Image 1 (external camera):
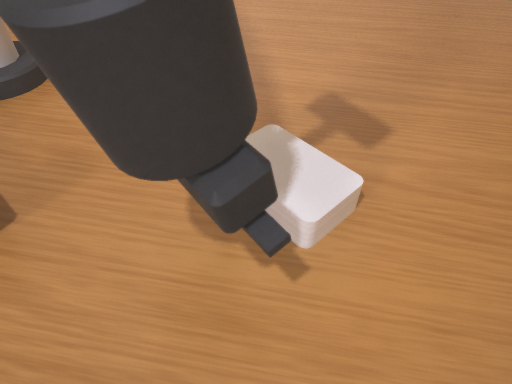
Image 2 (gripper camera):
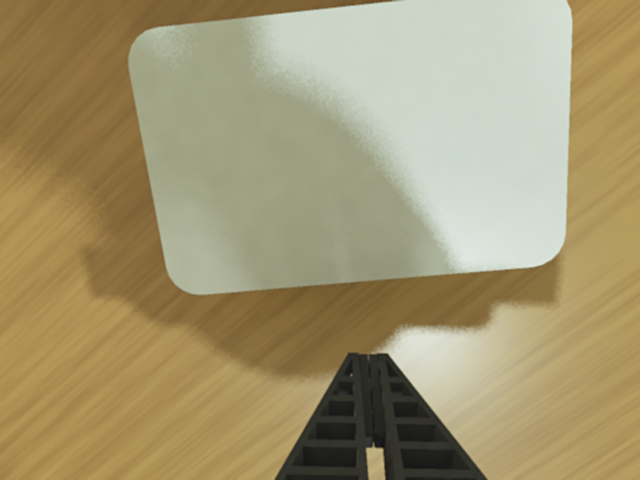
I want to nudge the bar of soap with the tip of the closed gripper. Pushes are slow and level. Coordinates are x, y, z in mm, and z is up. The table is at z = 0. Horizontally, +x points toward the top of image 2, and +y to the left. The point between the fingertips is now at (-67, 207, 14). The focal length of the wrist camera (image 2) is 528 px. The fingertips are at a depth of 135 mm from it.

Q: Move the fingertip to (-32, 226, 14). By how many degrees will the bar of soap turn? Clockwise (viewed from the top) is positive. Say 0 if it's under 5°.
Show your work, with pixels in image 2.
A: The push goes from (367, 359) to (290, 225).
In image 2, it goes mostly up.
The center of mass is at (352, 147).
The push's line passes left of the center of mass.
Pushing up, left of the center of mass, turns it clockwise.
Answer: 14

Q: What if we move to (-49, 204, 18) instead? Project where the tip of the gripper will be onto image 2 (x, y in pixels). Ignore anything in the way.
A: (383, 300)
